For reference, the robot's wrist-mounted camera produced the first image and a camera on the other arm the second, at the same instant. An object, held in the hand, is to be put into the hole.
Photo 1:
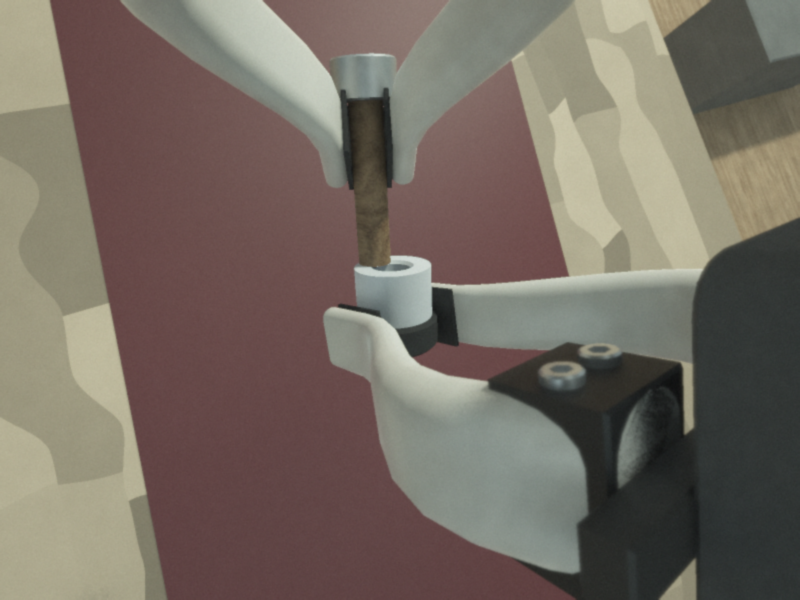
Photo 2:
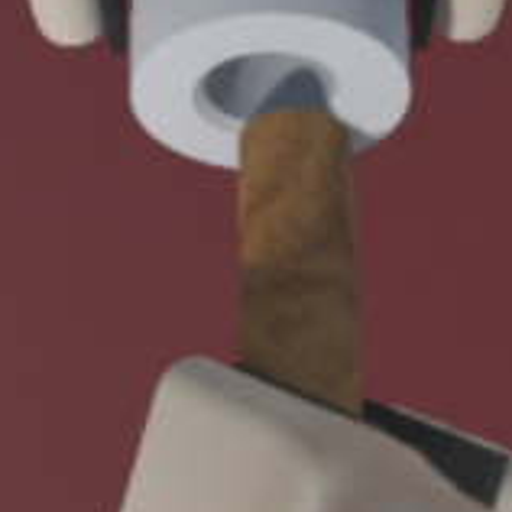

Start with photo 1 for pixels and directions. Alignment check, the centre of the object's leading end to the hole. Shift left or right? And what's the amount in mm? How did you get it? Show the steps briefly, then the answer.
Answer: Tip at (375, 262), hole at (392, 265)
Gap along the axis ≈ 0.1 mm
Pushed straight in, it lands at (375, 263)
Its miss has a component of 17.2 px left
Scale that way ≈ 3.49 px/mm
Offset = 17.2 / 3.49 = 4.9 mm
=> Right, 4.9 mm
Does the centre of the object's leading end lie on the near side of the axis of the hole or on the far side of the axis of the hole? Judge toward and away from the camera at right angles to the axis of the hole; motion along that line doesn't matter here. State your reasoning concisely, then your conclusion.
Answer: Photo 1: tip at (375, 262), hole at (392, 265)
Photo 2: tip at (294, 139), hole at (270, 98)
Let g be the gap along the axis, d the offset away from photo 1's camera, and s the offset to the right in photo 1
s ≈ -4.9 mm
In photo 1 it looks 1.1 mm out along the axis: 0.96 g + 0.27 d = 1.1
In photo 2 it looks 1.9 mm across the axis (right is positive): -0.58 d - 0.82 s = 1.9
Solving: g = 0.1 mm, d = 3.7 mm
=> Far side
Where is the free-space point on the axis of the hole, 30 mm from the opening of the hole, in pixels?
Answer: (387, 155)
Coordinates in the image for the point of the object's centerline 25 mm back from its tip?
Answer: (369, 174)
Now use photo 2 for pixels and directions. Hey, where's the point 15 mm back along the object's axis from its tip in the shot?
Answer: (299, 306)
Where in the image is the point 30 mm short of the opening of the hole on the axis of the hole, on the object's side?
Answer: (277, 459)
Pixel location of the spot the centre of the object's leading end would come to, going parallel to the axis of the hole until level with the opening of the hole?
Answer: (294, 138)
